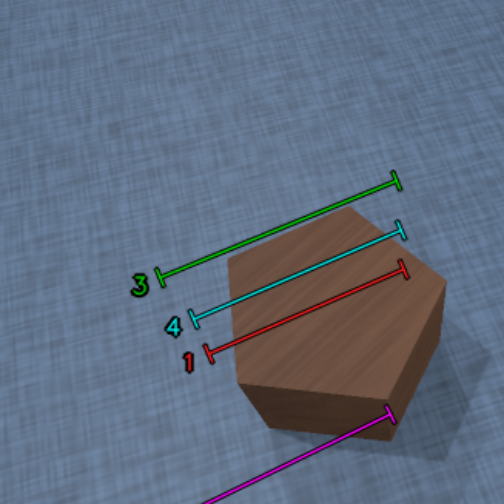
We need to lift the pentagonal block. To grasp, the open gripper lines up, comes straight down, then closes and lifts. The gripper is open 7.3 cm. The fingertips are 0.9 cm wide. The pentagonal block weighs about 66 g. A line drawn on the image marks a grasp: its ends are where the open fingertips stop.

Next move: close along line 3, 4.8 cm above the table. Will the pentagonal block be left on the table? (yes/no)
yes
